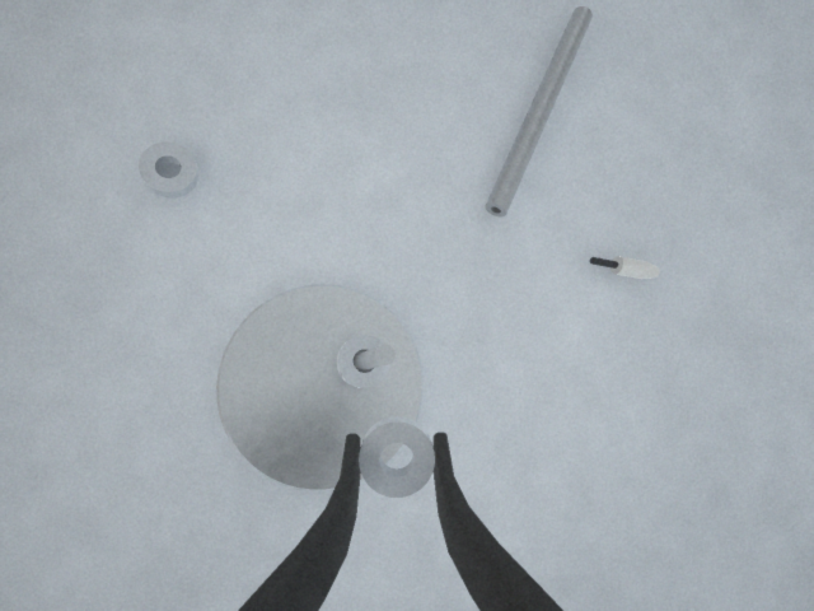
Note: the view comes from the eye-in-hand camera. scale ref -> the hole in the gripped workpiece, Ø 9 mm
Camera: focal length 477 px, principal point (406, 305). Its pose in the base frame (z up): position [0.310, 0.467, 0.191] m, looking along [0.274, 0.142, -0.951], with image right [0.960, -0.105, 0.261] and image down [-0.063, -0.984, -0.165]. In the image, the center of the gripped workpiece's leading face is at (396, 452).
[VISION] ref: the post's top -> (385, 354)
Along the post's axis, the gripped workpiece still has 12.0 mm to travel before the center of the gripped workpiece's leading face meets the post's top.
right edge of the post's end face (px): (395, 354)
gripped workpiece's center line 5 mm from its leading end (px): (396, 458)
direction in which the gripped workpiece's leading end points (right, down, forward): [-0.02, -0.01, 1.00]
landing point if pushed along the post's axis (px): (387, 447)
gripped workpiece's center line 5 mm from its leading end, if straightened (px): (401, 454)

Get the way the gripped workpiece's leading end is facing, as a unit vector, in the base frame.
[0.25, 0.15, -0.96]

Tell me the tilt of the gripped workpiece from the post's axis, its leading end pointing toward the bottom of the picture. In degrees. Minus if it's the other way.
-10

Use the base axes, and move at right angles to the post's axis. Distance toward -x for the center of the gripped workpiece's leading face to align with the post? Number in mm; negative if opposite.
-2.2

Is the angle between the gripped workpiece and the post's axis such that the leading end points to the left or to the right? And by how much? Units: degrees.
right, 13°

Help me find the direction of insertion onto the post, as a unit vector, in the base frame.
[0.00, 0.00, -1.00]

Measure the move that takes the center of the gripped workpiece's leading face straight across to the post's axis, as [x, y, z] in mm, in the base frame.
[2.2, 27.4, 0.0]

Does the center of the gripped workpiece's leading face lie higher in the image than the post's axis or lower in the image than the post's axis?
lower

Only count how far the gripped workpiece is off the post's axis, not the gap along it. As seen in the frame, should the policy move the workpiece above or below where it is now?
Above
